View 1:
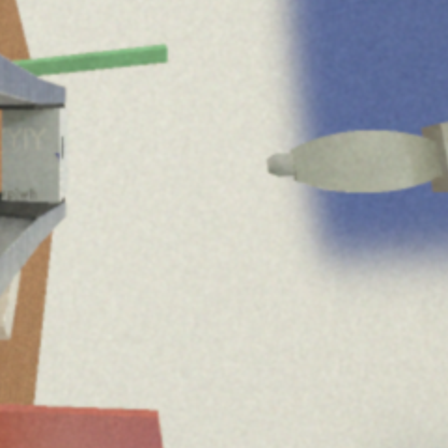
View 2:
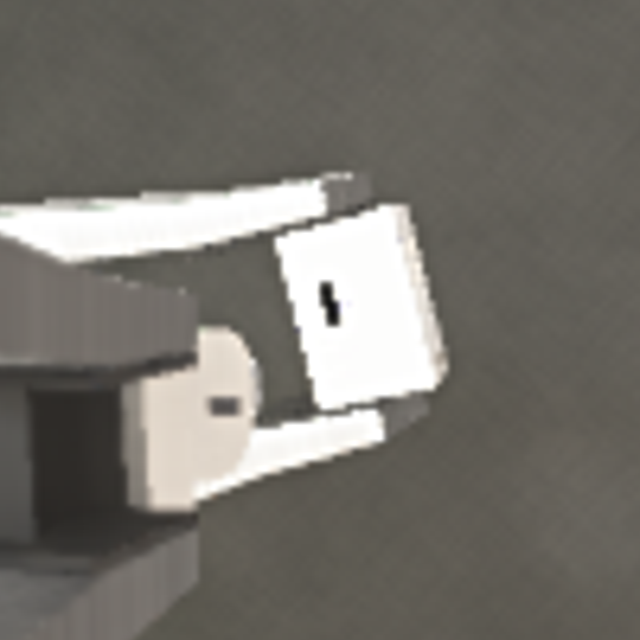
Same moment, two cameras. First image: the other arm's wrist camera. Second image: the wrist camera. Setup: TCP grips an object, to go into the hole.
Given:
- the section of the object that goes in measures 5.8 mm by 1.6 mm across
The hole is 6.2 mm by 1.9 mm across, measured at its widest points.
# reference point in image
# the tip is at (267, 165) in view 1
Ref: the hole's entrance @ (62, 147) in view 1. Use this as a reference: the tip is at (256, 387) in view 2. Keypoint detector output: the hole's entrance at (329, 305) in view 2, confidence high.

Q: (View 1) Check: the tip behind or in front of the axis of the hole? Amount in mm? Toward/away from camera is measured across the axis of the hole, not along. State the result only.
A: behind, 0.5 mm

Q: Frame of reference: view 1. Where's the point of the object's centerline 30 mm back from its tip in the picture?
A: (401, 159)

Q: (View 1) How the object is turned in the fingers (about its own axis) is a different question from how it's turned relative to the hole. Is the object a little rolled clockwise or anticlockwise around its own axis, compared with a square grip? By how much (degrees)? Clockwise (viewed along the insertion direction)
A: Can't tell exactly from this view: somewhere between 22 degrees clockwise and 14 degrees anticlockwise. A closer look or another angle would help.

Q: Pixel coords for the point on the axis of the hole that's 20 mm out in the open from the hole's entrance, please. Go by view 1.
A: (135, 149)

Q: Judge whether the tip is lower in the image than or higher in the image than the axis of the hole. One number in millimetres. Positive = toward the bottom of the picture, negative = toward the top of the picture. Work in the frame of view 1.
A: 3.5

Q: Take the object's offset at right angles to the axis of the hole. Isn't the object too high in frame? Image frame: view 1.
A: No

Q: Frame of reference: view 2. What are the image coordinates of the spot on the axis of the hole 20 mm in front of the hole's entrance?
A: (303, 321)

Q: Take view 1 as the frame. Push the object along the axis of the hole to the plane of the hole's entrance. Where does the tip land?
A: (62, 160)

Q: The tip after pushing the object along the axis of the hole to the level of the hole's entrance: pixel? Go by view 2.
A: (336, 329)

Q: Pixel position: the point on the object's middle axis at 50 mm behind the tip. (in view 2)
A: (85, 435)

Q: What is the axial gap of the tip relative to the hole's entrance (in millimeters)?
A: 53.2 mm

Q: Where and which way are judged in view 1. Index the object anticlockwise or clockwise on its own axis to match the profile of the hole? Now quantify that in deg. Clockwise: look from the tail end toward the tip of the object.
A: Unclear from this view: probably between 0 degrees and 36 degrees anticlockwise. A closer look or another angle would help.

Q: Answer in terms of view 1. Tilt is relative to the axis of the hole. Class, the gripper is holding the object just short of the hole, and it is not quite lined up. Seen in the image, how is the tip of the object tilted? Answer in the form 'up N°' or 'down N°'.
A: down 4°

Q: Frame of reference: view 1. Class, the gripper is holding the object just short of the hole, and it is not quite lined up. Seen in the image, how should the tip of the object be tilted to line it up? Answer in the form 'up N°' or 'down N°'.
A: up 4°
